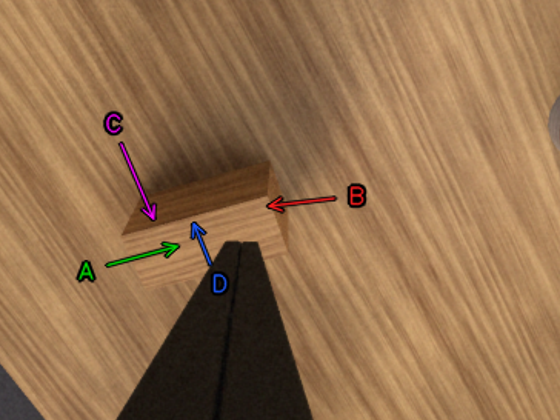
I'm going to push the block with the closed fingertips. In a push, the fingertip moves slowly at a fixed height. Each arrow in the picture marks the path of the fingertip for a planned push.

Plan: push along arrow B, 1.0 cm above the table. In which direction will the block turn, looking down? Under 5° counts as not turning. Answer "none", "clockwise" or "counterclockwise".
none
